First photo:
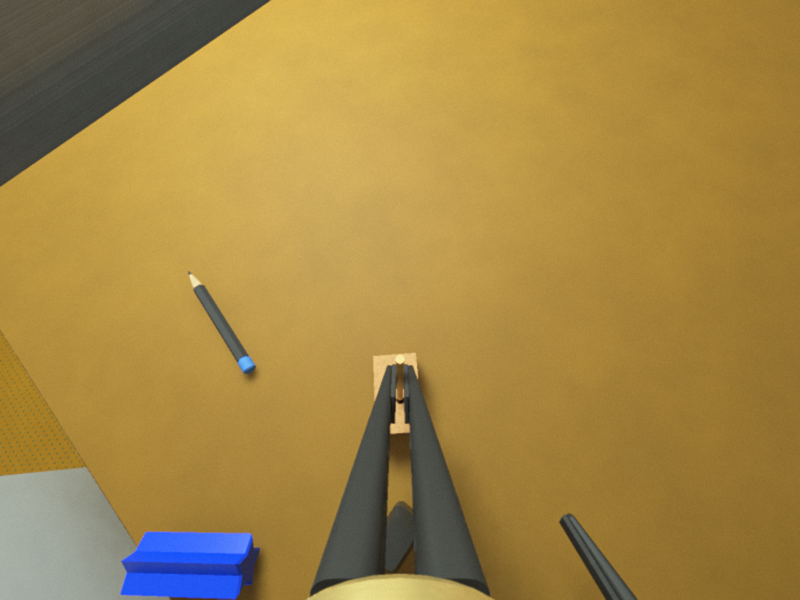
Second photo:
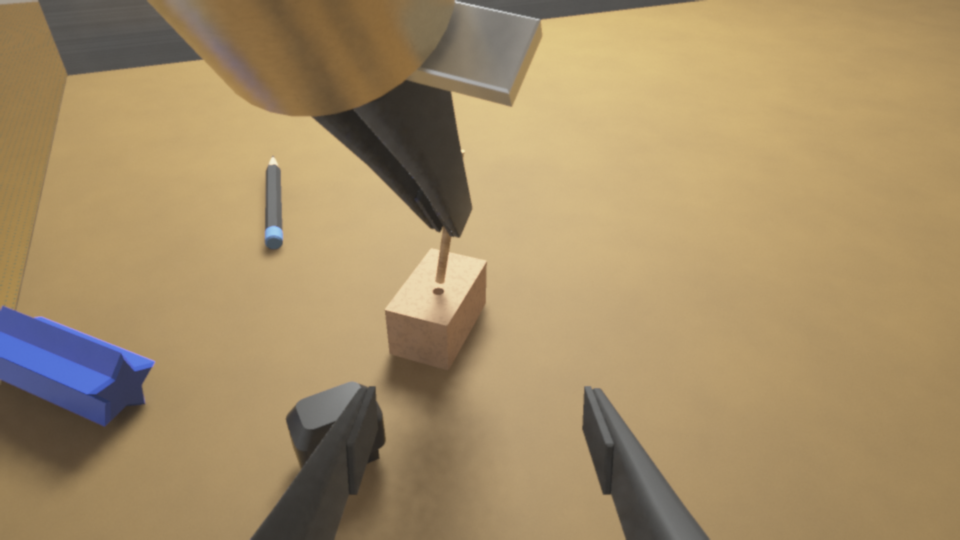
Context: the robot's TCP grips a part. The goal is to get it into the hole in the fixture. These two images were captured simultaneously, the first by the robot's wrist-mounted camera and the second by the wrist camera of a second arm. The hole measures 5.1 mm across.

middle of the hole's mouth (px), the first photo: (400, 399)
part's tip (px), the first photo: (400, 396)
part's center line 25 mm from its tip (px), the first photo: (400, 382)
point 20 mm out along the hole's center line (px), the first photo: (397, 396)
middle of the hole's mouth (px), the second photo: (438, 291)
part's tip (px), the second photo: (439, 281)
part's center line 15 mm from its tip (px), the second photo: (444, 250)
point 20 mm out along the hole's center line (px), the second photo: (436, 252)
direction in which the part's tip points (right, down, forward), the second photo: [-0.16, 0.87, 0.47]
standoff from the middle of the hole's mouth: 4 mm
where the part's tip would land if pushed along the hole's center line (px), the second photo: (440, 289)
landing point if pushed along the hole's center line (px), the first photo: (400, 397)

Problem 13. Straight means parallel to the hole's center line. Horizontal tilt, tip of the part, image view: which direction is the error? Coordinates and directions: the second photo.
Left

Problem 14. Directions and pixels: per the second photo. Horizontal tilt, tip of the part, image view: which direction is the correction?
Right

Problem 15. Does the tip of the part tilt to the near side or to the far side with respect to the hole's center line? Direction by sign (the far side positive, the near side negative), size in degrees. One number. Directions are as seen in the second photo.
-8

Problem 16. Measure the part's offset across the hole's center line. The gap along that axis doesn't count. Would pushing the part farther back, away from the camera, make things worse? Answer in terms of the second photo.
Yes

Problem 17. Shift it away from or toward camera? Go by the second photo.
Toward
